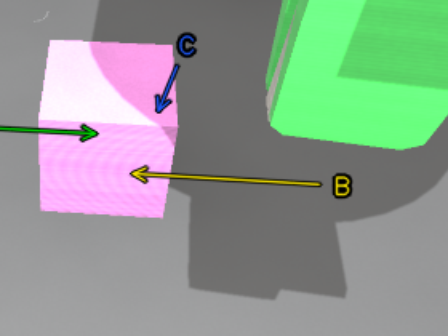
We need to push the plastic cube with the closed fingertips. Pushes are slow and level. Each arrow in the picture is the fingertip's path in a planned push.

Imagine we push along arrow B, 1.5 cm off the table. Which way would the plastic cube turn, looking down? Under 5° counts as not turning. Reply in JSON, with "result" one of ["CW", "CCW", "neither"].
{"result": "CW"}
